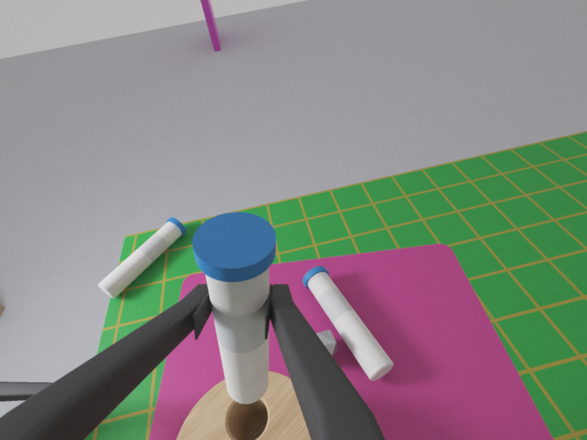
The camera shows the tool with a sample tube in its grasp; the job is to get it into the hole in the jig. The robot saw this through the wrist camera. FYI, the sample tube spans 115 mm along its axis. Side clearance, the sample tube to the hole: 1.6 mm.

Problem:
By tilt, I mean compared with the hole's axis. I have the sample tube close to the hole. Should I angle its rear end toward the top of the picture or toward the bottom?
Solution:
Bottom
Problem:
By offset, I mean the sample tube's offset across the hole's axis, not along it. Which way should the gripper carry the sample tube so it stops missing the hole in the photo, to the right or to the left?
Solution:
It should carry it to the left.
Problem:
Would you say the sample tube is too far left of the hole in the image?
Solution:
No
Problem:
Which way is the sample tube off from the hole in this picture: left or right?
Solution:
right
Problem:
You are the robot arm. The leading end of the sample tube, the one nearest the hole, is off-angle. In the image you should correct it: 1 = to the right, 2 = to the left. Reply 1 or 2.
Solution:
1
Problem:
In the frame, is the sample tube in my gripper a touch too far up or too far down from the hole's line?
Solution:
up
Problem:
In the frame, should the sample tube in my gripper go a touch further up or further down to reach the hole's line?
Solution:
down
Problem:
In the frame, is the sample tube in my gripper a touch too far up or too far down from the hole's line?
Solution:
up
